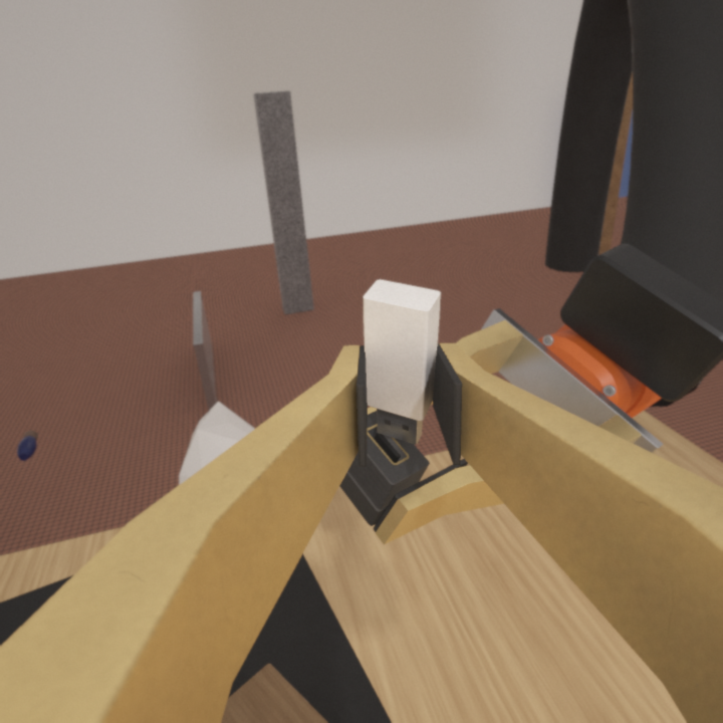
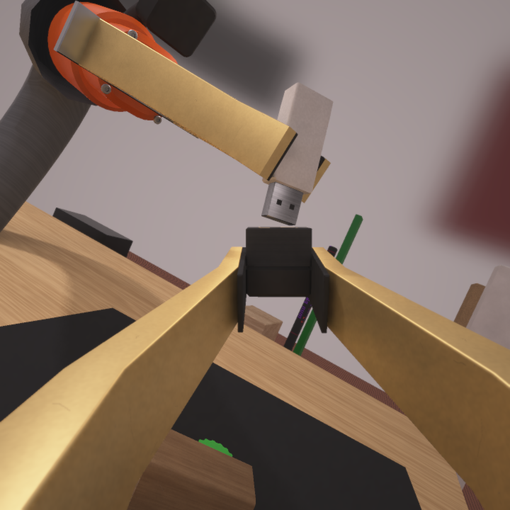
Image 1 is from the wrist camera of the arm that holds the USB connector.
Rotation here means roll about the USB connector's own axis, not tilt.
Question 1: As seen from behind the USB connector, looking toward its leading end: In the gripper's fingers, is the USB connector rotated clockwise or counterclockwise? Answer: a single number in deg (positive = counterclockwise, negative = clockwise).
-24
